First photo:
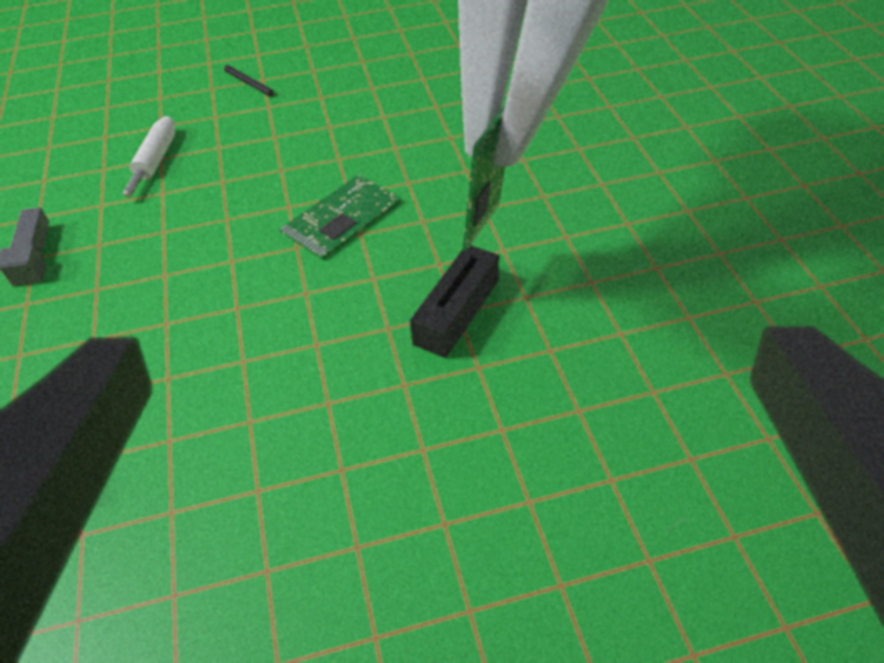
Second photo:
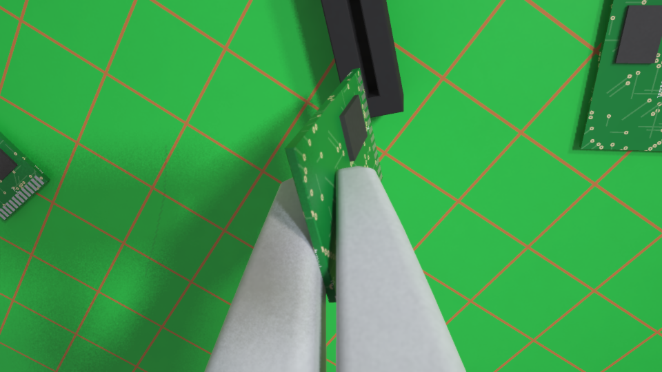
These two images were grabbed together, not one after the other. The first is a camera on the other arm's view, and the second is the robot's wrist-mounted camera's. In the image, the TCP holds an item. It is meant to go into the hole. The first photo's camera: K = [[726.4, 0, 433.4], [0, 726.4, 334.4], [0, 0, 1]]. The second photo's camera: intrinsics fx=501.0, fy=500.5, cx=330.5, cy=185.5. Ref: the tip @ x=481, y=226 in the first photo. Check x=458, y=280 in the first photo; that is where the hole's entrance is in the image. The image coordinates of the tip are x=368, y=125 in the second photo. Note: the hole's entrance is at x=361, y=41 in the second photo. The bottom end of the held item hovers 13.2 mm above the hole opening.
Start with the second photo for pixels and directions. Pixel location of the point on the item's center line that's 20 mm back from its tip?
x=350, y=159
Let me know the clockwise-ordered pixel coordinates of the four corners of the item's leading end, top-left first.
x=353, y=69, x=359, y=67, x=382, y=177, x=376, y=178
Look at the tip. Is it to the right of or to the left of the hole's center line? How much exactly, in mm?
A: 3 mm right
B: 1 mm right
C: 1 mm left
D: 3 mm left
A
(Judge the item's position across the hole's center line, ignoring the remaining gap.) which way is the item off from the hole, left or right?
right
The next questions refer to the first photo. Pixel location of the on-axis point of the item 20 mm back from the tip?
x=486, y=186
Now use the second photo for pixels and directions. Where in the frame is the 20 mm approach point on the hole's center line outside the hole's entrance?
x=354, y=59
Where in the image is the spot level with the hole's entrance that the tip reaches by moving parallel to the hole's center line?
x=371, y=108
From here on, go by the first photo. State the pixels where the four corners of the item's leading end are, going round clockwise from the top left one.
x=495, y=203, x=499, y=205, x=466, y=251, x=462, y=249
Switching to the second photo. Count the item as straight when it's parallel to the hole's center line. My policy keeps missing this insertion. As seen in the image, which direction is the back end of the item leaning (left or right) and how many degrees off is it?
Left, 6 degrees
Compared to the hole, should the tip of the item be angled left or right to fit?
Left.
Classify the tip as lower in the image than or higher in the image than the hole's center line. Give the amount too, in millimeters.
lower, 17 mm
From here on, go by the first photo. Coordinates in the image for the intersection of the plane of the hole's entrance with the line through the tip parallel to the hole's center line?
x=481, y=252
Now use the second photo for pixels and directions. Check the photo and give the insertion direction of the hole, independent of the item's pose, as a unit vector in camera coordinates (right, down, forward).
[0.13, -0.45, 0.88]
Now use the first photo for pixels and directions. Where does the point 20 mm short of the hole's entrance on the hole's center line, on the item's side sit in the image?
x=457, y=240
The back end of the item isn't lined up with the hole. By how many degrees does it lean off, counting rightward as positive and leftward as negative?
+5°
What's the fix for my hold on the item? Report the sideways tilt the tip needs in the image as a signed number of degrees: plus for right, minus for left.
5°
